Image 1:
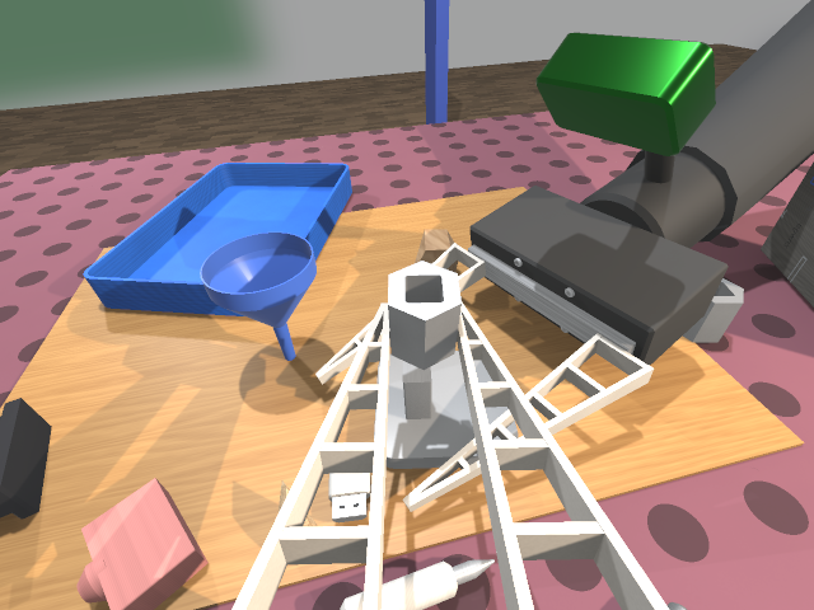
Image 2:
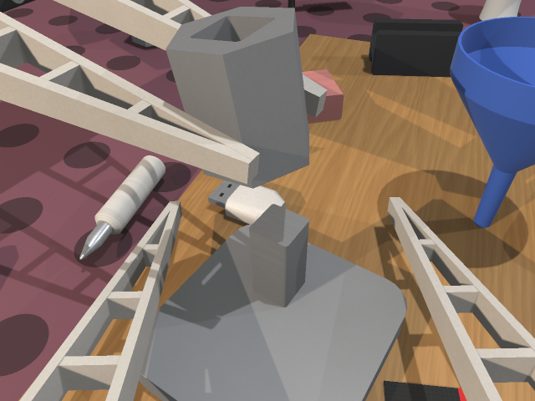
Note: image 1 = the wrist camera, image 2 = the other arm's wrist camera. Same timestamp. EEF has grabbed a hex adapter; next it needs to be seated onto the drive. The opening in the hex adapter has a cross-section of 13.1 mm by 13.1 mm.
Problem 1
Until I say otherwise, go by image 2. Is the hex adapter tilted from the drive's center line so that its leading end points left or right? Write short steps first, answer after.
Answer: Leading end at (258, 153)
30 mm back along its center line: (233, 29)
If it were straight, that would be at (254, 30)
The difference has a component of 21.4 px left
At about 4.98 px/mm, that's 21.4 / 4.98 = 4.3 mm
Its top leans asin(4.3 / 30) = 8° that way, so its leading end points right
So: Right
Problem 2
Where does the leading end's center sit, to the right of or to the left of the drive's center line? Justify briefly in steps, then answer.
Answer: Leading end at (258, 153), drive at (279, 224)
Gap along the axis ≈ 24.3 mm
Pushed straight on, it lands at (260, 223)
Its miss has a component of 18.6 px left
Scale that way ≈ 3.57 px/mm
Offset = 18.6 / 3.57 = 5.2 mm
So: Left
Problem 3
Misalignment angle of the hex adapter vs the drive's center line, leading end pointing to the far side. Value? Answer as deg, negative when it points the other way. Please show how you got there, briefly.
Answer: Leading end at (258, 153)
30 mm back along its center line: (233, 29)
If it were straight, that would be at (254, 30)
The difference has a component of 3.4 px to the far side
At about 1.94 px/mm, that's 3.4 / 1.94 = 1.8 mm
Its top leans asin(1.8 / 30) = 3° that way, so its leading end points to the near side
So: -3
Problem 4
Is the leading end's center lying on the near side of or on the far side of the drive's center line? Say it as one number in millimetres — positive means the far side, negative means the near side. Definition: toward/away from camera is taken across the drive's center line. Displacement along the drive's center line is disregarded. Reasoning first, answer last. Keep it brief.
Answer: Image 2: leading end at (258, 153), drive at (279, 224)
Image 1: leading end at (422, 340), drive at (416, 371)
Let g be the gap along the axis, d the offset away from image 2's camera, and s the offset to the right in image 2
s ≈ -5.2 mm
In image 2 it looks 17.2 mm out along the axis: 0.71 g + 0.71 d + 0.02 s = 17.2
In image 1 it looks 12.4 mm out along the axis: 0.65 g - 0.42 d + 0.63 s = 12.4
Solving: g = 24.2 mm, d = 0.2 mm
So: 0.2
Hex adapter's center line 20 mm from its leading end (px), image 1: (423, 308)
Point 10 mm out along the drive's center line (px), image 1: (416, 356)
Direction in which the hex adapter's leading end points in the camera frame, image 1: [0.01, 0.66, 0.75]
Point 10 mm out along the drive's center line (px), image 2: (279, 197)
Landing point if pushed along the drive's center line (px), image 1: (423, 378)
